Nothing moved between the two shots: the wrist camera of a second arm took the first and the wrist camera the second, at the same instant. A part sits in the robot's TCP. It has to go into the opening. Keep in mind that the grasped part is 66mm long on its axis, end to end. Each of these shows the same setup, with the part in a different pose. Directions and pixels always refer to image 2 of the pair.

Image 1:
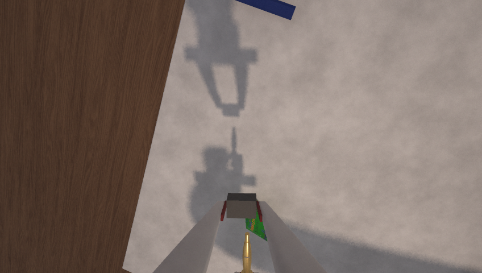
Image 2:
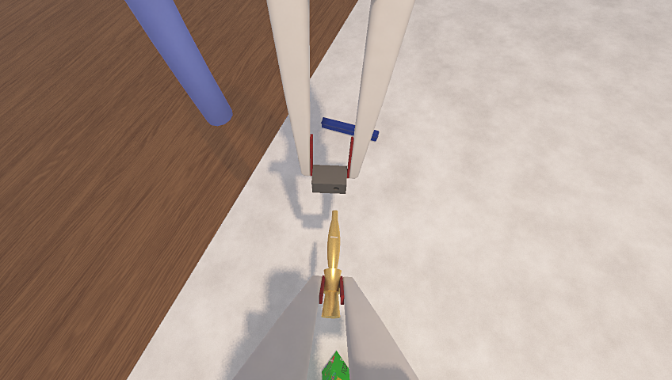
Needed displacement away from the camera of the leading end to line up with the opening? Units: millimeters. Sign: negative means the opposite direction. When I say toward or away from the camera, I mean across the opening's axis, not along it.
0

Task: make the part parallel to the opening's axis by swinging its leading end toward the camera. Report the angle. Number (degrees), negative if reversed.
0
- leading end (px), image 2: (335, 211)
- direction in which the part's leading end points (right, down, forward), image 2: [0.03, -0.85, 0.53]

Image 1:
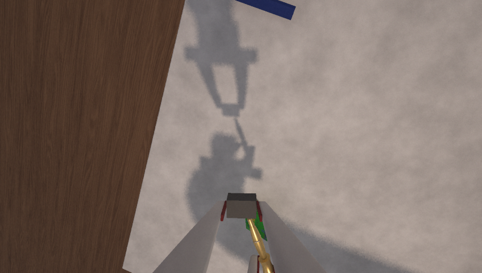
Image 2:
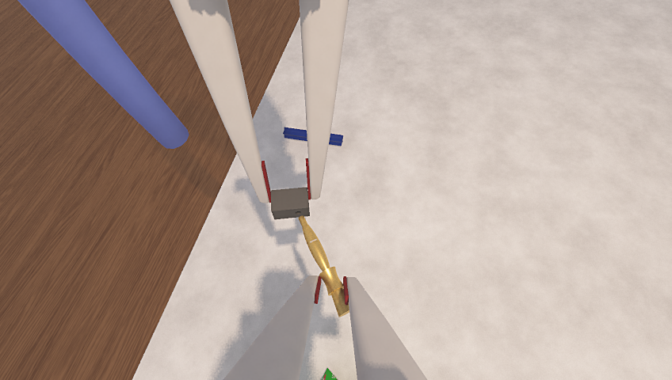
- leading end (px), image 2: (301, 217)
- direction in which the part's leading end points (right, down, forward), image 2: [-0.45, -0.76, 0.47]

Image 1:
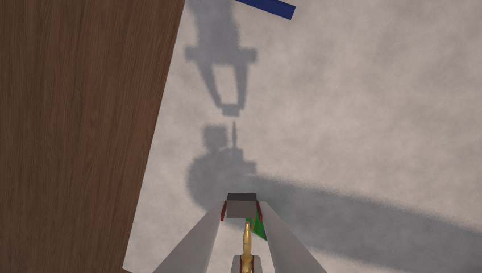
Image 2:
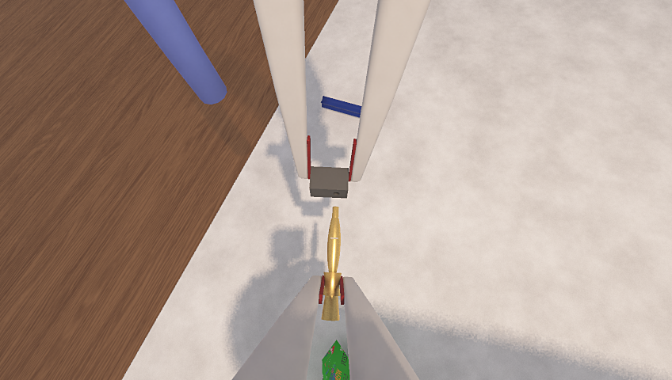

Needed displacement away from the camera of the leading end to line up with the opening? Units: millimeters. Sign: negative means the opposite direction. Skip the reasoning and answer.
-2

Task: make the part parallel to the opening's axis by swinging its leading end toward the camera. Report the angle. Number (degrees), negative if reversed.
-9
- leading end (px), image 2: (335, 207)
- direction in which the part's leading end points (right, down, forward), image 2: [0.05, -0.95, 0.30]

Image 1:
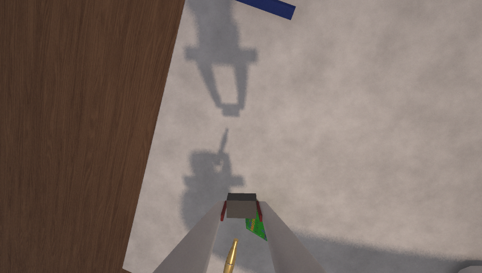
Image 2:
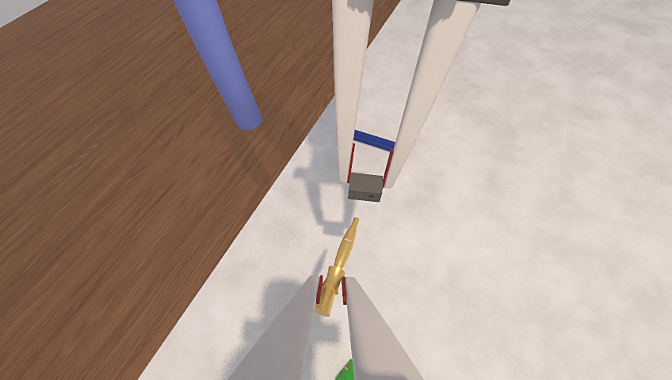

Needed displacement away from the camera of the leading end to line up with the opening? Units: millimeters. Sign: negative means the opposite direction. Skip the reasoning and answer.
4

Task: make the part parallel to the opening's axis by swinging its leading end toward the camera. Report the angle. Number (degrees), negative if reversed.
7
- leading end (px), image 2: (356, 218)
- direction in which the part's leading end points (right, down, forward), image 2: [0.34, -0.71, 0.61]

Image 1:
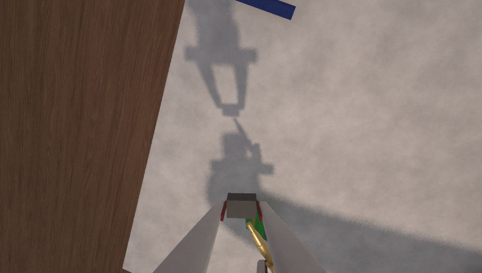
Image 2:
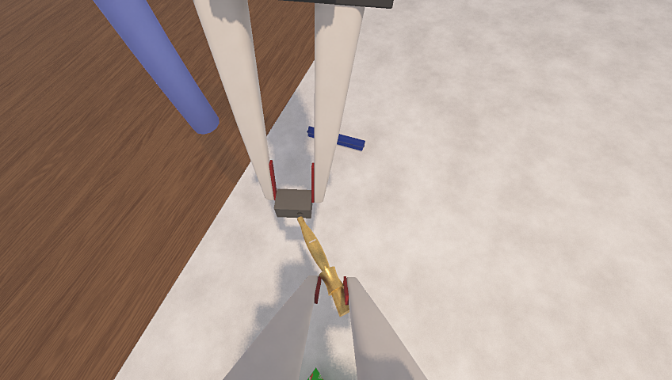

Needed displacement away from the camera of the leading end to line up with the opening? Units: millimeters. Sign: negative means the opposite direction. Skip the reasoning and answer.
4

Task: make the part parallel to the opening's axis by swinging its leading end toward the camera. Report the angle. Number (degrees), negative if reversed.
6
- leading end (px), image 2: (299, 218)
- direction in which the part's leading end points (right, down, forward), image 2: [-0.47, -0.75, 0.47]
